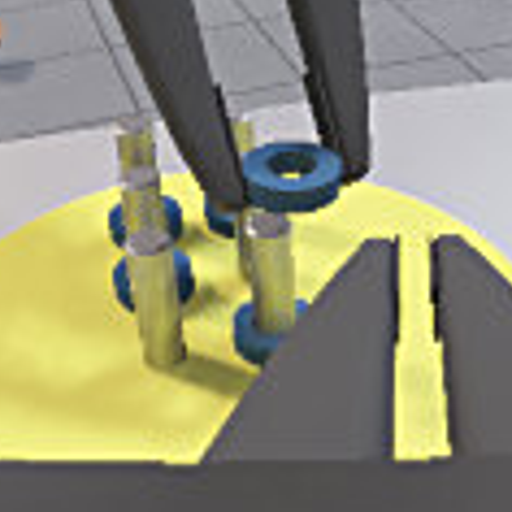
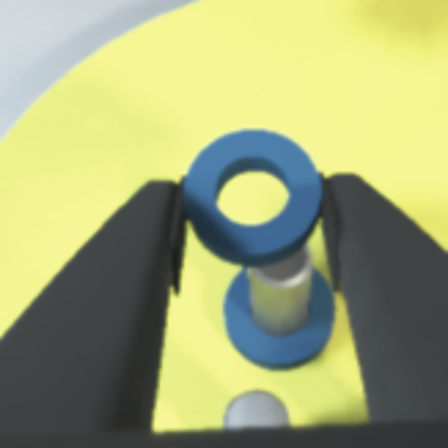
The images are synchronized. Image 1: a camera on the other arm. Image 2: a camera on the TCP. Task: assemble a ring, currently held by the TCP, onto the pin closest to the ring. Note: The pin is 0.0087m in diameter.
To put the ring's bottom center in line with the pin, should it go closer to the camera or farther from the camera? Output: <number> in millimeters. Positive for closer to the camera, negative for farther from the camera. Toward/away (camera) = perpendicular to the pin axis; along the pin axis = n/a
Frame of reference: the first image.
-2.7

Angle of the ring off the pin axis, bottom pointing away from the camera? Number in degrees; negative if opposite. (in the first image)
-1
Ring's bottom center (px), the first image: [291, 189]
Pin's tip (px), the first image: [268, 222]
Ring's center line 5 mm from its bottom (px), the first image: [291, 165]
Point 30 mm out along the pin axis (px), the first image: [260, 74]
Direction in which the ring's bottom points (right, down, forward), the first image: [-0.06, 0.84, 0.54]
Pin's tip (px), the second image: [280, 255]
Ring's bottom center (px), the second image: [254, 205]
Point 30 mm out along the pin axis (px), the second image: [282, 163]
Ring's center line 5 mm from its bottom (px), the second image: [252, 190]
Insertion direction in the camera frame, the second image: [0.02, 0.43, 0.90]
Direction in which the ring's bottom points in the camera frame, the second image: [0.06, 0.43, 0.90]
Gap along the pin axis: 8.5 mm
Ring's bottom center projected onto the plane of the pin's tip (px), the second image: [254, 229]
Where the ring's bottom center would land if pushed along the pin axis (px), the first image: [293, 229]

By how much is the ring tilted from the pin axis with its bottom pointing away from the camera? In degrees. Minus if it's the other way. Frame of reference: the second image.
0
